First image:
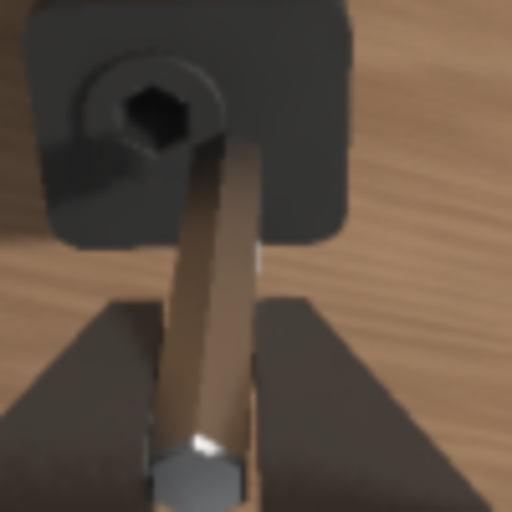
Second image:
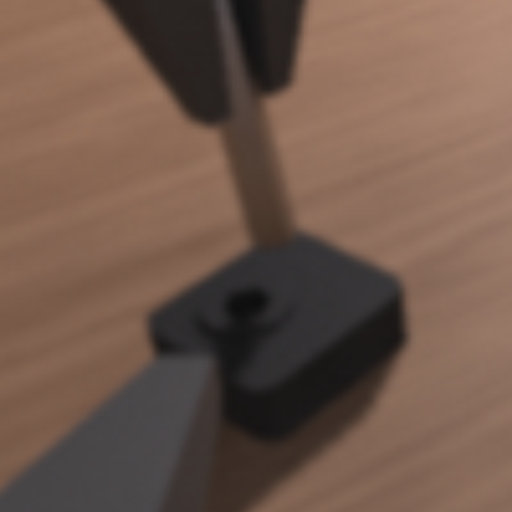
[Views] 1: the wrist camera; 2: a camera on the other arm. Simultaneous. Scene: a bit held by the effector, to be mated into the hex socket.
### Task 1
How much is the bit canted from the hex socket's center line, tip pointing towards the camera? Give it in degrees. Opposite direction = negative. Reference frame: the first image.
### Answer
-3

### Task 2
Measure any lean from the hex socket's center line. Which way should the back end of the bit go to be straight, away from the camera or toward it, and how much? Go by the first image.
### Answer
Away from the camera, 3 degrees.

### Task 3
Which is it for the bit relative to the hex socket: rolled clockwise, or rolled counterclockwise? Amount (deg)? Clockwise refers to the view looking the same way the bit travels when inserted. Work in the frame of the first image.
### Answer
Clockwise, 1°
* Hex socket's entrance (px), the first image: [153, 121]
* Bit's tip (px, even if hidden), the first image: [227, 162]
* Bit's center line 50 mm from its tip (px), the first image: [201, 431]
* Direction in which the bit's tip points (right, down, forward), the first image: [0.02, -0.54, 0.84]
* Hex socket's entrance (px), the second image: [245, 303]
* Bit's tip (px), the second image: [274, 237]
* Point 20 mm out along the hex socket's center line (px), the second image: [227, 220]
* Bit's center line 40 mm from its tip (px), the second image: [225, 56]
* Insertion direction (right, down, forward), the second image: [0.06, 0.78, 0.62]
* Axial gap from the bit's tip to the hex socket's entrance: 1.04 cm
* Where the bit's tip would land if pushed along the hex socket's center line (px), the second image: [282, 279]
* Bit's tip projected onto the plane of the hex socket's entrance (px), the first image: [227, 121]

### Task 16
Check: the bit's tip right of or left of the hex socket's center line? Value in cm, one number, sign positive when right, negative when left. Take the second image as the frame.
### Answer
0.81

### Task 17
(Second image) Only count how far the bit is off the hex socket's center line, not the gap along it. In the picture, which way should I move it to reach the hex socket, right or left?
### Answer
left

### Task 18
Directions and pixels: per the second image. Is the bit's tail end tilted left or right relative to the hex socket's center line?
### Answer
Left
